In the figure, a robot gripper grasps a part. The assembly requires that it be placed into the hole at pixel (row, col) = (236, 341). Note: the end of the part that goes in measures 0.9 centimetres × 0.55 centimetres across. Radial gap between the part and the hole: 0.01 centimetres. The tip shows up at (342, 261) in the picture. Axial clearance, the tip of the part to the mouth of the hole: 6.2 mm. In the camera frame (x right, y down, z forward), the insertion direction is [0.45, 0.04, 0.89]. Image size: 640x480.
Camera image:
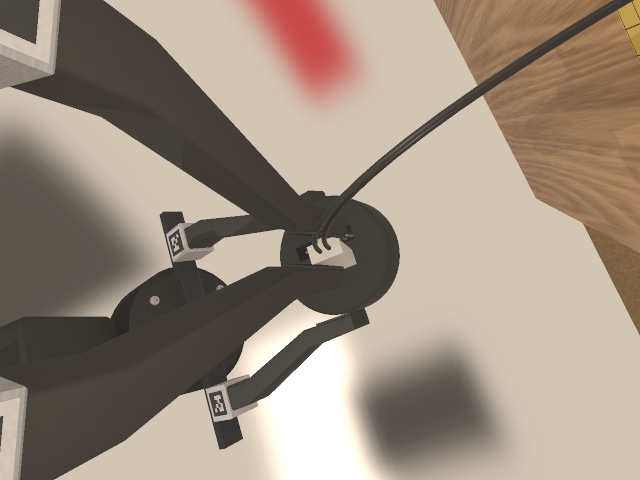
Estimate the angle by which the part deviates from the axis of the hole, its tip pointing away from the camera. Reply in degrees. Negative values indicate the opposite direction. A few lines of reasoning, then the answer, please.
Tip at (342, 261)
10 mm back along its center line: (334, 255)
If it were straight, that would be at (330, 261)
The difference has a component of 3.1 px towards the camera
At about 2.75 px/mm, that's 3.1 / 2.75 = 1.1 mm
Its tail end leans asin(1.1 / 10) = 6° that way, so its tip points away from the camera
Final answer: 6

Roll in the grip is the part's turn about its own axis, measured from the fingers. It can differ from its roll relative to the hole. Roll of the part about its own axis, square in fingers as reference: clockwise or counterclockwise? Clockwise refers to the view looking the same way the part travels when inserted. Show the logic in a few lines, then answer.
Across its tip, its midline runs from (331, 265) to (354, 256)
Square in the fingers, that would run from (330, 260) to (355, 262)
So it's rolled about 25° counterclockwise
Final answer: counterclockwise

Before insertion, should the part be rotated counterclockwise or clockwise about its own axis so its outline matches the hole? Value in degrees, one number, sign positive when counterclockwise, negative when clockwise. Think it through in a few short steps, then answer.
Across its tip, its midline runs from (331, 265) to (354, 256)
Matched to the hole, that would run from (331, 265) to (354, 257)
So it's rolled about 2° counterclockwise
Final answer: -2

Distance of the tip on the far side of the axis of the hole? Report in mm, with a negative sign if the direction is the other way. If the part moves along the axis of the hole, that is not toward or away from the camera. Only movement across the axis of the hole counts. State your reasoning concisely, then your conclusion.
Tip at (342, 261), hole at (341, 236)
Gap along the axis ≈ 6.2 mm
Pushed straight in, it lands at (349, 261)
Its miss has a component of 9.4 px towards the camera
Scale that way ≈ 2.5 px/mm
Offset = 9.4 / 2.5 = 3.8 mm
Final answer: -3.8

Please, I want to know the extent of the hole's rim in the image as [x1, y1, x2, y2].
[328, 224, 354, 248]

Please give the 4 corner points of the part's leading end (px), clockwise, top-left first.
(328, 258), (352, 249), (356, 264), (333, 273)

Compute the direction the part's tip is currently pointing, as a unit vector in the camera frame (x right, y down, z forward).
[0.33, 0.23, 0.91]
